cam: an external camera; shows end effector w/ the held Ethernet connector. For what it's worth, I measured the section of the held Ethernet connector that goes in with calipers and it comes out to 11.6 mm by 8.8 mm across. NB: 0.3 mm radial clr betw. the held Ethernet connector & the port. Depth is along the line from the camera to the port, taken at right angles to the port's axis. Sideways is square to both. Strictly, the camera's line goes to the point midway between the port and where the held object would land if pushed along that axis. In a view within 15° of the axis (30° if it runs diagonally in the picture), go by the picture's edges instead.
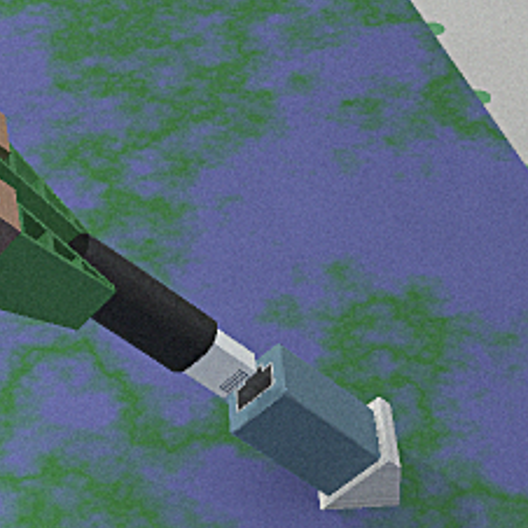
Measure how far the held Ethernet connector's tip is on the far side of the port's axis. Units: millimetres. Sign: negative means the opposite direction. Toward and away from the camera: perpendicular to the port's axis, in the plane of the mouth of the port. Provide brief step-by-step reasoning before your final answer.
Tip at (239, 376), port at (254, 387)
Gap along the axis ≈ 7.2 mm
Pushed straight in, it lands at (260, 390)
Its miss has a component of 6.7 px towards the camera
Scale that way ≈ 2.05 px/mm
Offset = 6.7 / 2.05 = 3.3 mm
Answer: -3.3
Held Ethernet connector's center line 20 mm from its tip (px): (180, 336)
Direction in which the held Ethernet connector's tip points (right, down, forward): [0.69, 0.43, 0.58]
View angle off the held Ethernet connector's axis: 60°
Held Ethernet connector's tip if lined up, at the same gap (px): (234, 373)
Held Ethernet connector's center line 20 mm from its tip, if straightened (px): (180, 336)
